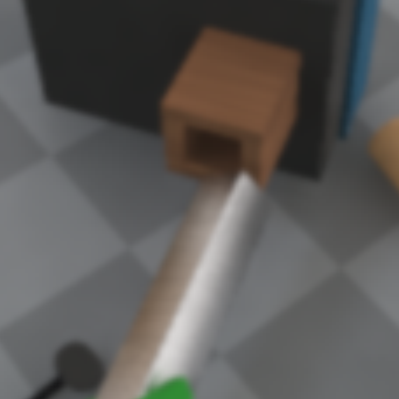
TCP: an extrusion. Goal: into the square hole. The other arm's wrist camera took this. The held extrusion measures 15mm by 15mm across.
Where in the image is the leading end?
(239, 190)

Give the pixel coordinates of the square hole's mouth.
(211, 153)

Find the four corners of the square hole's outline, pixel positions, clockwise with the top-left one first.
(181, 124), (241, 141), (240, 180), (184, 163)

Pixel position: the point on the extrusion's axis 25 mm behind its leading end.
(201, 272)

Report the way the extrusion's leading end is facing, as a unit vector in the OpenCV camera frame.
[0.34, -0.77, 0.54]

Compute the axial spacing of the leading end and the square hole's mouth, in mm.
3.0

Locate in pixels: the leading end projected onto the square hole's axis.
(207, 161)

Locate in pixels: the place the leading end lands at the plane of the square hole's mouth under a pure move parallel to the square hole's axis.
(242, 182)

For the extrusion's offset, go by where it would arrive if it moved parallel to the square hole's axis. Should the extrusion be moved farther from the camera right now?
No

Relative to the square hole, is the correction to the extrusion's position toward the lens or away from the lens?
Toward the lens

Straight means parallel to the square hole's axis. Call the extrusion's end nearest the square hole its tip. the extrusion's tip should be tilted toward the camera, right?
no

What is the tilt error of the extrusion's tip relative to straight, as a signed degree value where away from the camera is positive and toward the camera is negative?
-8°
